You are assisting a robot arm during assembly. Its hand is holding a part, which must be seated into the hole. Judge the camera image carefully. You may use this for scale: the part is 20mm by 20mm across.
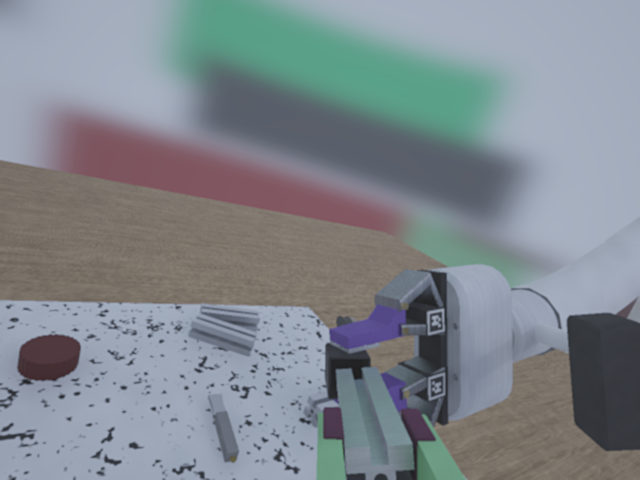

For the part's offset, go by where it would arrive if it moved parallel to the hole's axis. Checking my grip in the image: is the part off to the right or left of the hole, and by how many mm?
Right, 2.3 mm
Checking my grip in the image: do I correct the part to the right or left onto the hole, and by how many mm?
Left, 2.3 mm
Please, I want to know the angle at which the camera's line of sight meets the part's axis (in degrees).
21 degrees
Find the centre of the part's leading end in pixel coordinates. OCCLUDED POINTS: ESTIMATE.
(357, 388)
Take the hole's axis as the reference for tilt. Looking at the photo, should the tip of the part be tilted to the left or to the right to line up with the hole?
To the left.
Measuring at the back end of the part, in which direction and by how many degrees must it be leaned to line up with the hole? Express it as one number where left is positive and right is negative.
-2°
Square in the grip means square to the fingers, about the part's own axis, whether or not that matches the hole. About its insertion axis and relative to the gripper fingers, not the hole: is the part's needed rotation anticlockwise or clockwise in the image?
clockwise
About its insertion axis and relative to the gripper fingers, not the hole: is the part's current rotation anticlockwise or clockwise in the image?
anticlockwise
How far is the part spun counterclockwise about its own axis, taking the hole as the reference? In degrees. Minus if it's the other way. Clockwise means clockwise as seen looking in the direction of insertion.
5
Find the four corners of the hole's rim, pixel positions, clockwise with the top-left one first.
(330, 359), (368, 359), (368, 397), (330, 397)
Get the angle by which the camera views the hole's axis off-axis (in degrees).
23 degrees
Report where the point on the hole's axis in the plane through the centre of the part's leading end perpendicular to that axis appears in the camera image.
(355, 396)
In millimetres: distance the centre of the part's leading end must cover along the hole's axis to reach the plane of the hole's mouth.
22.8 mm
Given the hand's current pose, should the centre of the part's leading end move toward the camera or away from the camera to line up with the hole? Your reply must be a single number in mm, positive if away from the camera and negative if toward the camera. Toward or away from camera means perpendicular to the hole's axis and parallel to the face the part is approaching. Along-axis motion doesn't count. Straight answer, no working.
3.2
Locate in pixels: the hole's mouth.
(349, 378)
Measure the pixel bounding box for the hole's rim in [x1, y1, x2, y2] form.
[330, 359, 368, 397]
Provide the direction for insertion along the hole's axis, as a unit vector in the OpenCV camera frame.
[-0.05, -0.01, 1.00]
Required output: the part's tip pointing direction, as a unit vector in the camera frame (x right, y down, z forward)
[0.01, 0.03, 1.00]
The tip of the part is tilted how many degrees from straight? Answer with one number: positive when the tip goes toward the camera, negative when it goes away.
-3°
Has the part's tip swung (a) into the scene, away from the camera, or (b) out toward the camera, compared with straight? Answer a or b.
a
